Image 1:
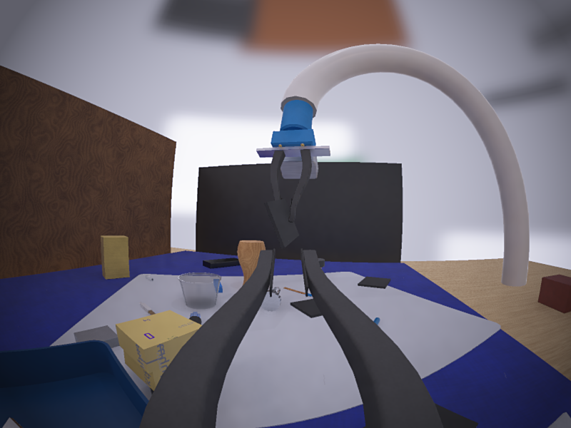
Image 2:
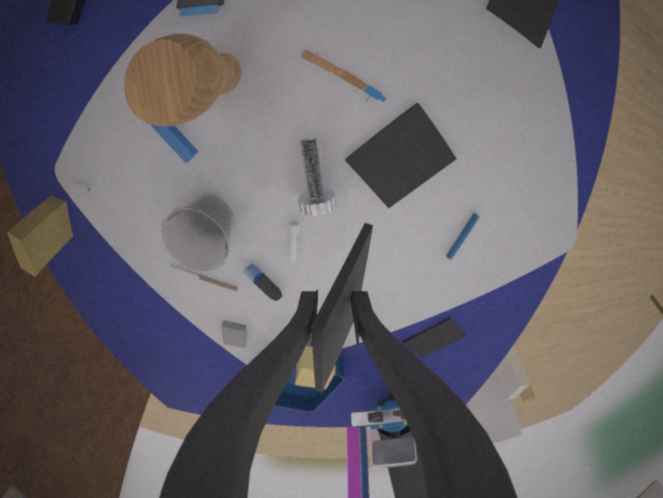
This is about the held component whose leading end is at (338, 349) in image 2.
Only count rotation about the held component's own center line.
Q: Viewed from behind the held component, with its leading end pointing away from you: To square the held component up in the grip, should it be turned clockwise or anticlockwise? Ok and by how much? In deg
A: 22 degrees anticlockwise
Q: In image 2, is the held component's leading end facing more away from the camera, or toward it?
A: away
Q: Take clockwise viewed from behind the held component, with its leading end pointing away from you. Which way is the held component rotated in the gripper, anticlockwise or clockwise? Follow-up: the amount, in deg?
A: 22 degrees clockwise
